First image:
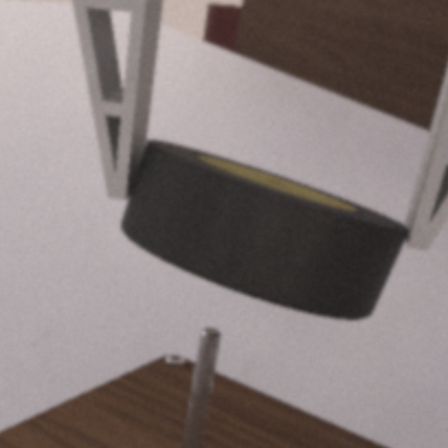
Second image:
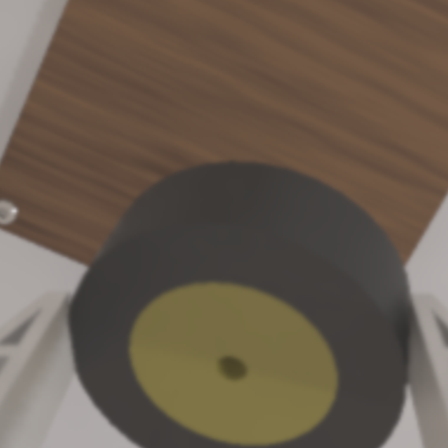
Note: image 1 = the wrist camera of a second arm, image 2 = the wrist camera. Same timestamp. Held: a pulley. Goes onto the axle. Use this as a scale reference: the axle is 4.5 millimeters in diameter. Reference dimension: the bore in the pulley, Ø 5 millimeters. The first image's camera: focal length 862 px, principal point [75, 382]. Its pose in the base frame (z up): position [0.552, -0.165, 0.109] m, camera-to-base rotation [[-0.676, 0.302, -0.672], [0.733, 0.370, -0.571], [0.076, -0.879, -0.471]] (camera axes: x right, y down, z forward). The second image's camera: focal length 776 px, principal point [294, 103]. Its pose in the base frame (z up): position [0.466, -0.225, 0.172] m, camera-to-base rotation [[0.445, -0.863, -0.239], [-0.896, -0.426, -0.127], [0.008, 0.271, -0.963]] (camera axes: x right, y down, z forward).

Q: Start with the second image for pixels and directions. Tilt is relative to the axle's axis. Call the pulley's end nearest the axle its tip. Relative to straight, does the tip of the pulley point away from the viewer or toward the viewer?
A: toward
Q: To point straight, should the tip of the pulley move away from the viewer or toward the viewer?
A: away
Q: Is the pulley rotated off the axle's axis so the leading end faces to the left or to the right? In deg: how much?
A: 10° right
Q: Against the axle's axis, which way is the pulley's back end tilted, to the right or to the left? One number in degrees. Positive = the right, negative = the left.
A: -10
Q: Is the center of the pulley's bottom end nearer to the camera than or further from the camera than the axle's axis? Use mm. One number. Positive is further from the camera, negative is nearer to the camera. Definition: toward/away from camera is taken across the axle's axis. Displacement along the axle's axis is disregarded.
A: 2
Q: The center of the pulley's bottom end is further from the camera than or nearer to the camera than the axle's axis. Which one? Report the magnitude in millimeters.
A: 2 mm further
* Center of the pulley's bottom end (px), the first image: [243, 268]
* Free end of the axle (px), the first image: [211, 330]
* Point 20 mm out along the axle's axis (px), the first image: [226, 241]
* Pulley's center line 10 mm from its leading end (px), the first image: [261, 222]
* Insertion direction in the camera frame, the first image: [-0.08, 0.88, 0.47]
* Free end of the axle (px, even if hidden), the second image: [281, 247]
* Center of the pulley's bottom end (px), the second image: [256, 292]
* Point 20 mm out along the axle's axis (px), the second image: [281, 300]
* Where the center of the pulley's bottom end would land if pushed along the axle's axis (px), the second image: [259, 254]
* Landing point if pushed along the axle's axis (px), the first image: [232, 331]
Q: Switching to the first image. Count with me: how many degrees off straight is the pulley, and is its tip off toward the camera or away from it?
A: 10 degrees, toward the camera.
